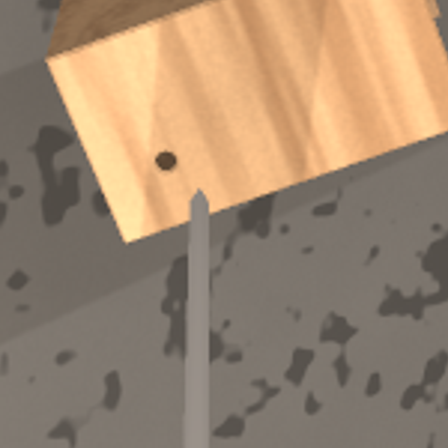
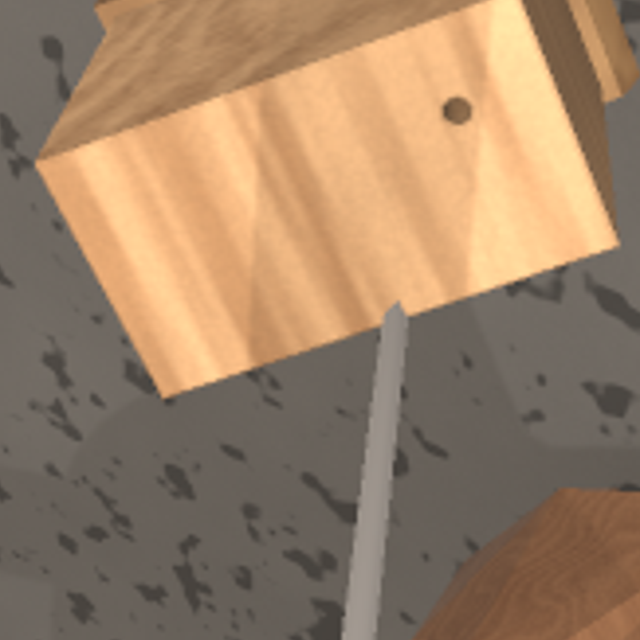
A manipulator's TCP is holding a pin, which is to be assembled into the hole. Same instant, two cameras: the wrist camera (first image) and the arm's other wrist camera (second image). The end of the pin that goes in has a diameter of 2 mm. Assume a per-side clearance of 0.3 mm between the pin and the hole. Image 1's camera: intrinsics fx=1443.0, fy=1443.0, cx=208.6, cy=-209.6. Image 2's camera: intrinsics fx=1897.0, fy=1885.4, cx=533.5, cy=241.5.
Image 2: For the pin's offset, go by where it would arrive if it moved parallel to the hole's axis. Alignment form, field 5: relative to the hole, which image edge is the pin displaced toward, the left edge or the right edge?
Left edge

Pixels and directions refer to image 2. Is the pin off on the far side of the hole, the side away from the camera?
Yes
